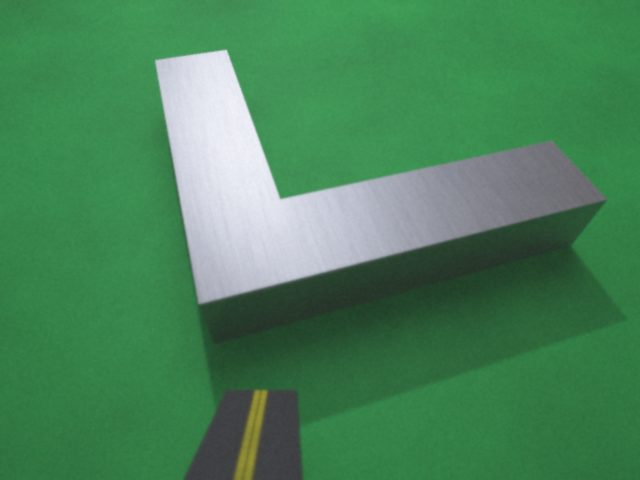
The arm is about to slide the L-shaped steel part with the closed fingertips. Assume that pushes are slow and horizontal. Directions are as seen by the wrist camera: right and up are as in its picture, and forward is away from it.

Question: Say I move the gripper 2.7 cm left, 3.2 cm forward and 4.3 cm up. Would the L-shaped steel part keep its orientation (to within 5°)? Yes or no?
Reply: No
